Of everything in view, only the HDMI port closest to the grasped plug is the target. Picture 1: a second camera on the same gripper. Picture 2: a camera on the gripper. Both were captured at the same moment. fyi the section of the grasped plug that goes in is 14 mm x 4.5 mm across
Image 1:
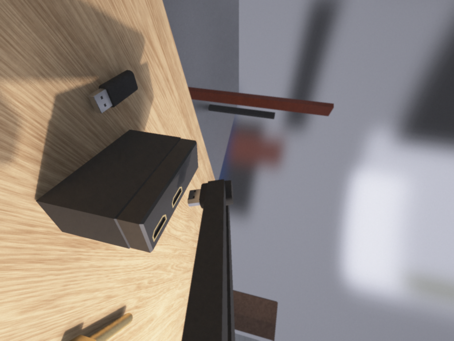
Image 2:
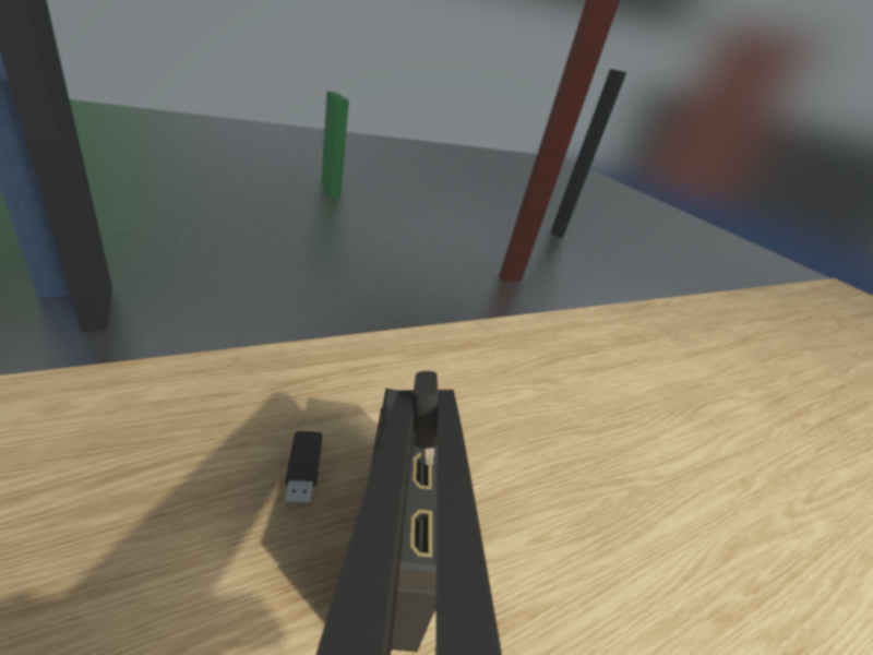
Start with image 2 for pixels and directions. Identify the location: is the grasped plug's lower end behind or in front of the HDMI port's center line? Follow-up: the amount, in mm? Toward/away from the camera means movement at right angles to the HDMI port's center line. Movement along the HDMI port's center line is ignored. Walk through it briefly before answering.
Image 2: tip at (427, 453), HDMI port at (422, 470)
Image 1: tip at (189, 197), HDMI port at (177, 195)
Let g be the gap along the axis, d the offset away from image 2's camera, and s the offset to the right in image 2
s ≈ 0.2 mm
In image 2 it looks 6.5 mm out along the axis: 0.64 g + 0.77 d = 6.5
In image 1 it looks 8.4 mm out along the axis: 0.94 g + 0.28 d + 0.21 s = 8.4
Solving: g = 8.5 mm, d = 1.4 mm
So: behind, 1.4 mm
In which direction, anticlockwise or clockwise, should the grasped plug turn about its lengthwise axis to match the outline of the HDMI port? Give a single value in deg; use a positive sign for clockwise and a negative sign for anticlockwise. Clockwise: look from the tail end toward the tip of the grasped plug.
-3
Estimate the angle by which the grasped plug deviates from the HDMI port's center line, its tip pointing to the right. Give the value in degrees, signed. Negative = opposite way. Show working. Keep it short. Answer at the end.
Tip at (427, 453)
30 mm back along its center line: (425, 384)
If it were straight, that would be at (444, 396)
The difference has a component of 21.4 px to the left
At about 2.8 px/mm, that's 21.4 / 2.8 = 7.6 mm
Its tail end leans asin(7.6 / 30) = 15° that way, so its tip points to the right
So: +15
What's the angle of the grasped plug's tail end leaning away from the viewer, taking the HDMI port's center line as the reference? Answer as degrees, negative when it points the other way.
+10
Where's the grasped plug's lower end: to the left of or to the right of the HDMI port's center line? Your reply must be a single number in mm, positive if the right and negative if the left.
+0.2
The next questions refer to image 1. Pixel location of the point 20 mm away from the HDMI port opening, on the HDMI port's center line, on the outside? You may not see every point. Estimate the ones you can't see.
(204, 201)
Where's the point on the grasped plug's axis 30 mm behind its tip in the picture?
(231, 191)
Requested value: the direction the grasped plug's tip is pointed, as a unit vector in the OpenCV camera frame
[-0.99, 0.14, 0.10]
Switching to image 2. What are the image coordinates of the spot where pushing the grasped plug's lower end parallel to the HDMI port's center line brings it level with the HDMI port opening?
(423, 467)
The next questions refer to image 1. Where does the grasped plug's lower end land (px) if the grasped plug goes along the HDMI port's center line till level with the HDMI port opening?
(178, 195)
